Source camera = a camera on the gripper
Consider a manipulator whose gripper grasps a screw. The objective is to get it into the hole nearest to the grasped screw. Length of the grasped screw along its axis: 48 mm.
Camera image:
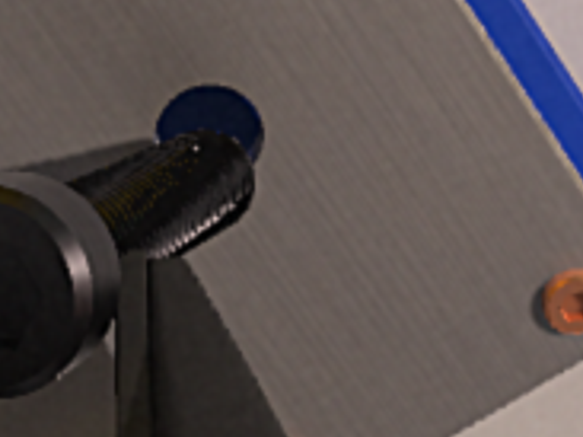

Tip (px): (206,179)
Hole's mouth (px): (209,136)
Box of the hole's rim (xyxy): [154, 84, 264, 186]
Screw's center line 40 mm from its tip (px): (32,269)
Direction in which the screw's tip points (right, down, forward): [0.30, -0.15, 0.94]
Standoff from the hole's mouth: 6.3 mm
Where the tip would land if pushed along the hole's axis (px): (203,149)
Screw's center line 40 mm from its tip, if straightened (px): (231,430)
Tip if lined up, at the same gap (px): (212,166)
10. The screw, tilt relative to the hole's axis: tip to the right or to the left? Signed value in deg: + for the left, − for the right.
-16
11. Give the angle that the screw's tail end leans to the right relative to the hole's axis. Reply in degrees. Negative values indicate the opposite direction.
-16
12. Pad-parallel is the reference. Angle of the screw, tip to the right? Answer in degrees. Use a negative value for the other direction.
17
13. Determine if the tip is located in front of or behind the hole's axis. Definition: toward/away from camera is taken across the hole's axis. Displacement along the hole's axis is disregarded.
Behind
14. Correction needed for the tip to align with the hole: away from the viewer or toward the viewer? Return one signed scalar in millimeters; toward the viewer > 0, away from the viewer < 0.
1.0
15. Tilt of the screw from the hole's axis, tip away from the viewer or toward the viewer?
Away
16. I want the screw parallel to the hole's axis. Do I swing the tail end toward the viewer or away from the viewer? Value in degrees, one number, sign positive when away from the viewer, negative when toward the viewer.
16
